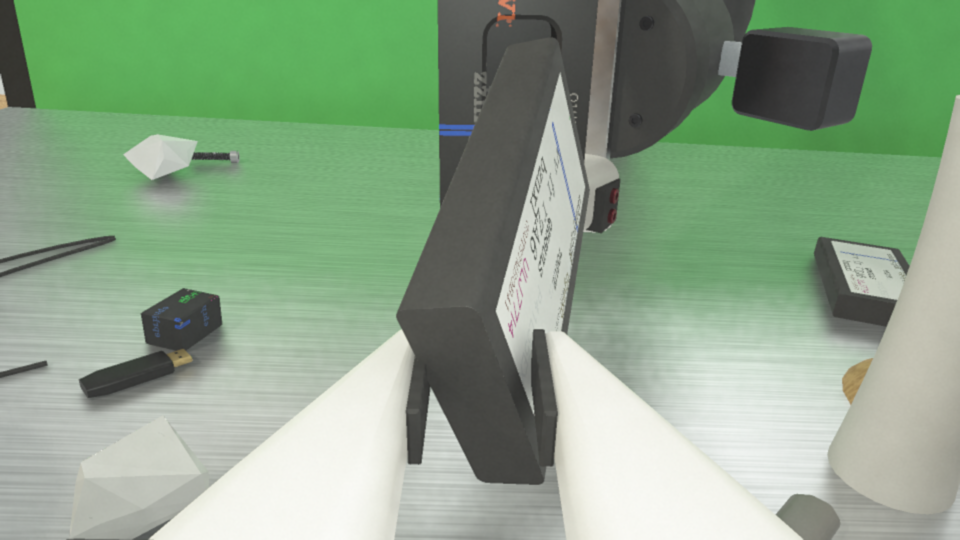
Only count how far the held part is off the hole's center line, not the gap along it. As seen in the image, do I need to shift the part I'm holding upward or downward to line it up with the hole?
downward

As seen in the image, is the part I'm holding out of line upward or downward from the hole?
upward

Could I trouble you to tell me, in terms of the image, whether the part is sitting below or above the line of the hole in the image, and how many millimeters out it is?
Above, 2.1 mm

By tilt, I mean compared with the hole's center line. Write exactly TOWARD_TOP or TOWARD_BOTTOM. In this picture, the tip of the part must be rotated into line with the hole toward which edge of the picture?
TOWARD_BOTTOM

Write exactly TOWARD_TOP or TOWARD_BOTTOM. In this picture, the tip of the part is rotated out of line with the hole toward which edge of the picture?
TOWARD_TOP

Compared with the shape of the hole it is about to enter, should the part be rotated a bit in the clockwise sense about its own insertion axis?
Yes

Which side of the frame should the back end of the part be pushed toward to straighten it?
Right

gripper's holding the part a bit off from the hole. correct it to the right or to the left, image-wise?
to the left

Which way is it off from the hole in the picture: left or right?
Right

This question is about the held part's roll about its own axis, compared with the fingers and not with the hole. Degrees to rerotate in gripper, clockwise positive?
+17°

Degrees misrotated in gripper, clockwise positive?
-17°
